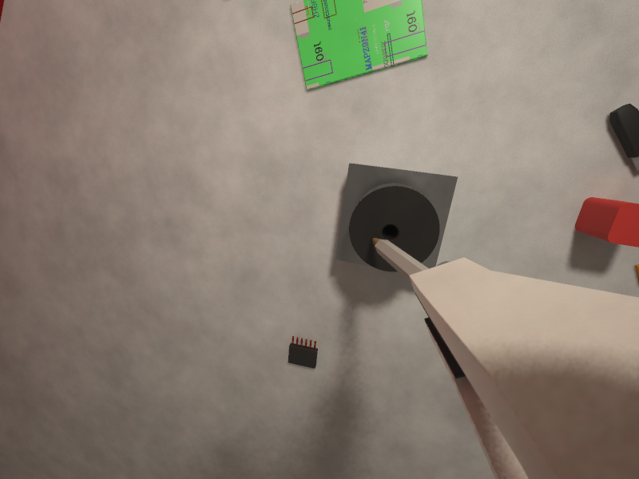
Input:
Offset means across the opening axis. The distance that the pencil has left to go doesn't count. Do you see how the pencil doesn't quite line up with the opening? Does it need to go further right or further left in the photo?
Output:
It needs to go further right.

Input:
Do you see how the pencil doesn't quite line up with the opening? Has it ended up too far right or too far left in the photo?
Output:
It's ended up too far left.

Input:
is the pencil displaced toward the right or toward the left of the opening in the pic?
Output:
toward the left

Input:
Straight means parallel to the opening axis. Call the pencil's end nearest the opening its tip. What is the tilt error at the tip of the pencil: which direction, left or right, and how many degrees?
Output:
Left, 19°

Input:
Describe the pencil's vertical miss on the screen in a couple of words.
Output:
Too far down

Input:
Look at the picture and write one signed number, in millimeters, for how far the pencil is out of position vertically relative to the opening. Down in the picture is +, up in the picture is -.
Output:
+4 mm

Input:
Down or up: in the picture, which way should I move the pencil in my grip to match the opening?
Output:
up
